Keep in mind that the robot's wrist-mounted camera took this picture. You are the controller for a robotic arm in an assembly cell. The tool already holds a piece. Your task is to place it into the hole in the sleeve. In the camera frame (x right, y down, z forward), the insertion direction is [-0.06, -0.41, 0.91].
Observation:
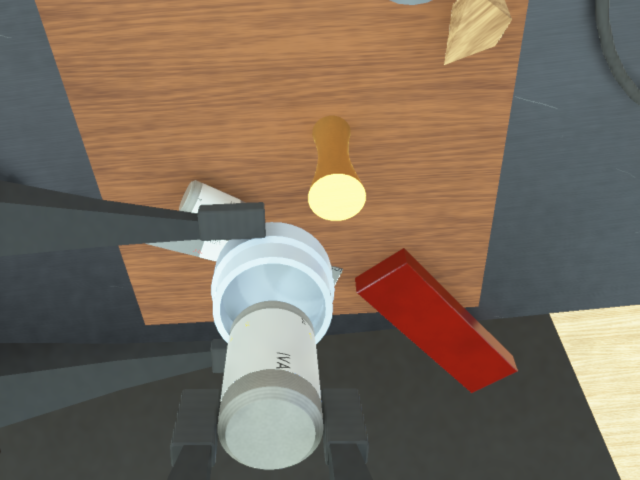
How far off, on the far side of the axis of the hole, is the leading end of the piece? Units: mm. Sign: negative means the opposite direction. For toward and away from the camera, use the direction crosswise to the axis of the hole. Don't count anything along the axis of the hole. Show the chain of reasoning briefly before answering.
Leading end at (272, 333), hole at (273, 310)
Gap along the axis ≈ 6.9 mm
Pushed straight in, it lands at (272, 321)
Its miss has a component of 10.2 px further from the camera
Scale that way ≈ 2.89 px/mm
Offset = 10.2 / 2.89 = 3.5 mm
So: 3.5

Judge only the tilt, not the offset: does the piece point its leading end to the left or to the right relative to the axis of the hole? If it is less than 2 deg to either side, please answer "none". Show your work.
Leading end at (272, 333)
30 mm back along its center line: (271, 401)
If it were straight, that would be at (271, 400)
The difference has a component of 0.3 px to the left
At about 4.09 px/mm, that's 0.3 / 4.09 = 0.1 mm
Its rear end leans asin(0.1 / 30) = 0° that way
So: none

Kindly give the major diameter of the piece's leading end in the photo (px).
70

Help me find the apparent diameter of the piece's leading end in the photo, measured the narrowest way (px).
59
